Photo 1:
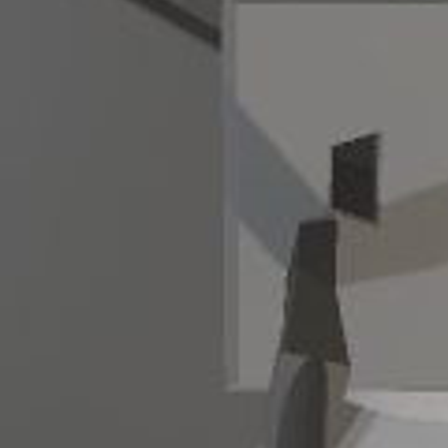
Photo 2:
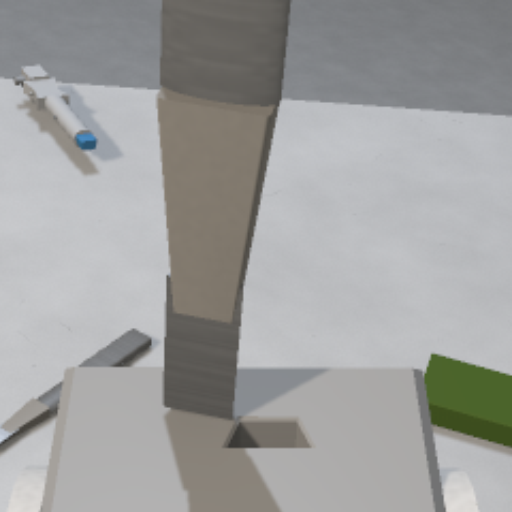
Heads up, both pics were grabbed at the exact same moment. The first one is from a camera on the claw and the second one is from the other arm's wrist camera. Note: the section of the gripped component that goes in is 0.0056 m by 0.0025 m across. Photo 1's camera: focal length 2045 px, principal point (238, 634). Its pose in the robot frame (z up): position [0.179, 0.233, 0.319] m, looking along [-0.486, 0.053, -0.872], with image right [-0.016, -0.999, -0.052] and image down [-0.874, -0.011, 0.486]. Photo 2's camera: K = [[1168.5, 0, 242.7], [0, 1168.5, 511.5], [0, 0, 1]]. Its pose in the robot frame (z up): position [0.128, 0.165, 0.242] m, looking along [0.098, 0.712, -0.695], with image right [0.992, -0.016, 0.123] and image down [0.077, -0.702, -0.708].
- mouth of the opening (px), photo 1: (354, 178)
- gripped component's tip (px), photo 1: (310, 252)
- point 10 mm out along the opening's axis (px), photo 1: (357, 242)
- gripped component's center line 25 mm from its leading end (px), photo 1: (302, 411)
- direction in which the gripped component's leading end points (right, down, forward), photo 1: [0.05, -0.53, 0.85]
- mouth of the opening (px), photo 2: (268, 431)
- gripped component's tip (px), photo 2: (201, 404)
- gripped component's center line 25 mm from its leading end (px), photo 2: (219, 101)
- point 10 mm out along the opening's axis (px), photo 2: (271, 327)
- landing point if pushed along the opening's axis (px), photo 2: (201, 407)
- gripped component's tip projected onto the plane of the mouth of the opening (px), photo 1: (310, 250)
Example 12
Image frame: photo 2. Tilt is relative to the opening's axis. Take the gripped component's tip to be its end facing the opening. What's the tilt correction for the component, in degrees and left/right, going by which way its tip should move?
4° right
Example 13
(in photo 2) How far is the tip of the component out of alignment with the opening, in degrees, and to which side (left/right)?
4 degrees, left
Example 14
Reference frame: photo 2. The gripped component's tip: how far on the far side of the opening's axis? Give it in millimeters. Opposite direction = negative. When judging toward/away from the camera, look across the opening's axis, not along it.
2.9
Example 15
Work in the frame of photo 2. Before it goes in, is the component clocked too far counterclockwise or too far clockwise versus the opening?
clockwise
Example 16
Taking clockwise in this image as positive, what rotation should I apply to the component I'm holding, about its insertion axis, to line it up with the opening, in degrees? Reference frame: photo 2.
-12°
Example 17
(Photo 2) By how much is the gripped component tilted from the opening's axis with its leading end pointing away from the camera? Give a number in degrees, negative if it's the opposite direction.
-1
